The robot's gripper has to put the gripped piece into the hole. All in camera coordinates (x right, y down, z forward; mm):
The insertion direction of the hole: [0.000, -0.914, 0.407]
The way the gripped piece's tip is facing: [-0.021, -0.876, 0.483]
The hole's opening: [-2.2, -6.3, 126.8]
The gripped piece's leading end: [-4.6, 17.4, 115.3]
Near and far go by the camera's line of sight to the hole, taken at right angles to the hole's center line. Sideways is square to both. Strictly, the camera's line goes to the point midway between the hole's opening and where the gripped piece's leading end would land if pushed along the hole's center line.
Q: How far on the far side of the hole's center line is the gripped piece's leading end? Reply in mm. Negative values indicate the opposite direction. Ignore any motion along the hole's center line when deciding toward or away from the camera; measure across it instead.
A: -0.8
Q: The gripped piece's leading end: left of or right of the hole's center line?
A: left
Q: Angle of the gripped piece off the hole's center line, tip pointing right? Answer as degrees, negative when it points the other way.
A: -1
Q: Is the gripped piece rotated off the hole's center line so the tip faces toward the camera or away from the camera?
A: away
